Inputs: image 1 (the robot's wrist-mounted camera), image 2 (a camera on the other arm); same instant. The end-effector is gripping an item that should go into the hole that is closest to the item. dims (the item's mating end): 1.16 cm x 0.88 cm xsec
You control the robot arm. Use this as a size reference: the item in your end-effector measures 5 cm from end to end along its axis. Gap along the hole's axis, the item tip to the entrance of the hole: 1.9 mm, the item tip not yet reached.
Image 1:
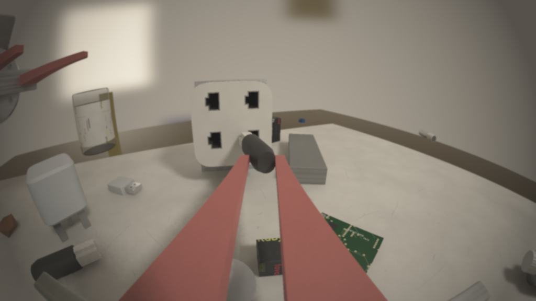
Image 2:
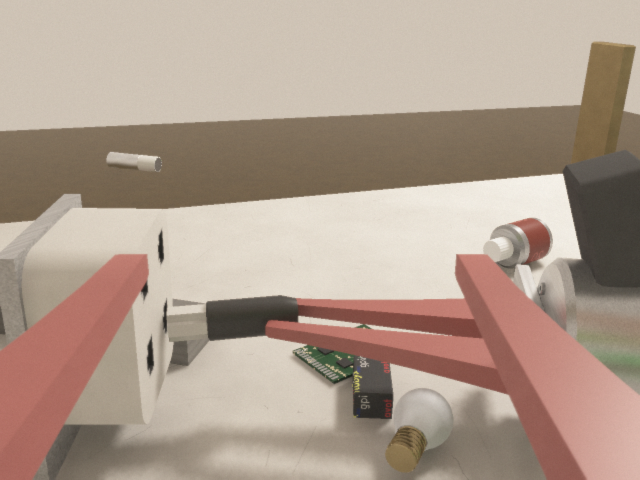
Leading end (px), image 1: (245, 139)
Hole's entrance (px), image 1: (253, 138)
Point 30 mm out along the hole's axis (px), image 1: (259, 151)
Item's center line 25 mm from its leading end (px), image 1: (254, 149)
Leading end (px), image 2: (168, 324)
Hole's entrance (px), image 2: (166, 316)
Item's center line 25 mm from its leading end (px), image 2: (233, 318)
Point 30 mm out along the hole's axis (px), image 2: (242, 317)
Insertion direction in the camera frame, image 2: [-1.00, -0.01, -0.04]
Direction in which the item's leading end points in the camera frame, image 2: [-0.99, 0.07, -0.15]
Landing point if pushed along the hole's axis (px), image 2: (163, 324)
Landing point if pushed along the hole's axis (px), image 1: (245, 138)

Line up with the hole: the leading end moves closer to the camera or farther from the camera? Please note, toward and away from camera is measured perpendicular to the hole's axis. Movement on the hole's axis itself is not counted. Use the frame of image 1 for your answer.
Farther

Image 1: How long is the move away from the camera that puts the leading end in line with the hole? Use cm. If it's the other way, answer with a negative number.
+0.19

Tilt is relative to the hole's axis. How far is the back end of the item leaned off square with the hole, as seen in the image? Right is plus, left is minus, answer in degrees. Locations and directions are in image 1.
7.9°

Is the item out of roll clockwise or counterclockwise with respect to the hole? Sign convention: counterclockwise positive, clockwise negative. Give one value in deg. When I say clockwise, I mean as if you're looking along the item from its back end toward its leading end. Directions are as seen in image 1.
+0.6

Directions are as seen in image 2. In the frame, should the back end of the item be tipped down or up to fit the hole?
down

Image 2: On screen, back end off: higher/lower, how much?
Higher, 5.4°
